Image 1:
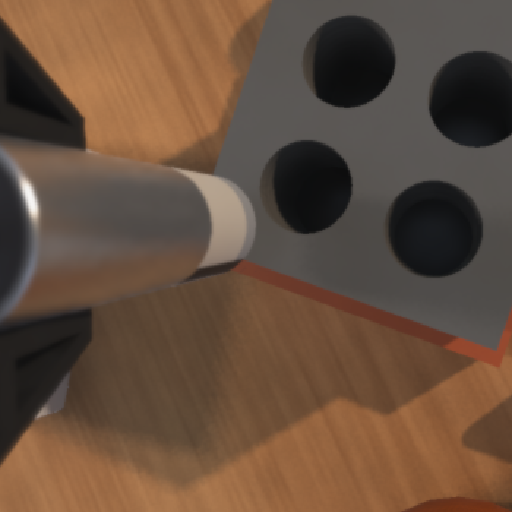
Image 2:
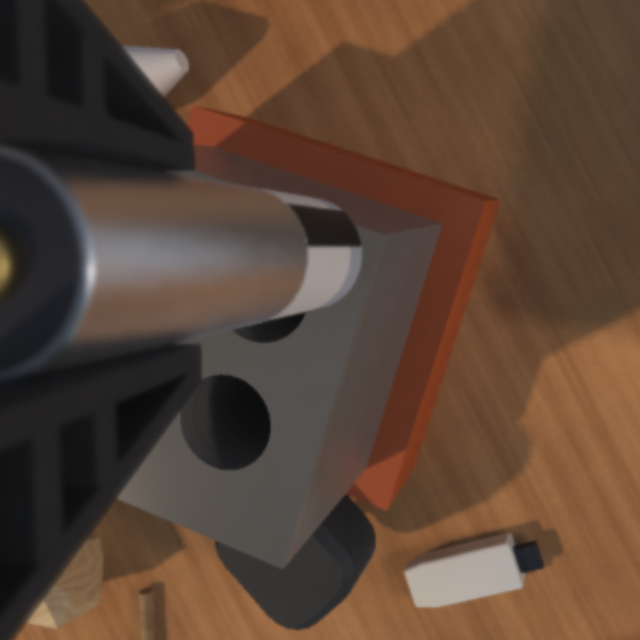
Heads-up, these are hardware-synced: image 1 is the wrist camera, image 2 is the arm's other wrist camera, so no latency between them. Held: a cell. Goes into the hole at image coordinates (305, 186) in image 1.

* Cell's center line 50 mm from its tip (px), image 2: [110, 259]
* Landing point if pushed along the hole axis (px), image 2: [337, 247]
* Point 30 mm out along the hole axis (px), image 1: [267, 163]
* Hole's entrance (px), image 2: [261, 293]
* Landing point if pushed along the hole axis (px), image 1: [230, 229]
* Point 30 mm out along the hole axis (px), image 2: [168, 321]
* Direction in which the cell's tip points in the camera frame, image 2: [0.18, -0.01, 0.98]
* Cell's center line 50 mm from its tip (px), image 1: [43, 230]
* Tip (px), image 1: [207, 225]
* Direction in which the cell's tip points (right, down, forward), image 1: [0.18, -0.01, 0.98]
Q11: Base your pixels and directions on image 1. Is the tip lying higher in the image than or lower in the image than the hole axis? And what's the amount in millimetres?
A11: Lower, 13 mm
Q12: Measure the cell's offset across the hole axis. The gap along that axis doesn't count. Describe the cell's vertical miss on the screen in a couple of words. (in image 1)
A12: Too far down
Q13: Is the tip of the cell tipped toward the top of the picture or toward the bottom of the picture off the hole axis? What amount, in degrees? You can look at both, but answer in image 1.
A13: Up, 4°
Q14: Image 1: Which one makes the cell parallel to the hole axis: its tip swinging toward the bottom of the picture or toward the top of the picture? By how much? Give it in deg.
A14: Down, 4°
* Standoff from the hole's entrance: 14 mm
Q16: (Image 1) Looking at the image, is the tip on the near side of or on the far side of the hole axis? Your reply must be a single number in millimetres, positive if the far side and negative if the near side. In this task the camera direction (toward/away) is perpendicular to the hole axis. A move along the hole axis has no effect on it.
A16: +12
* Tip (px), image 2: [308, 253]
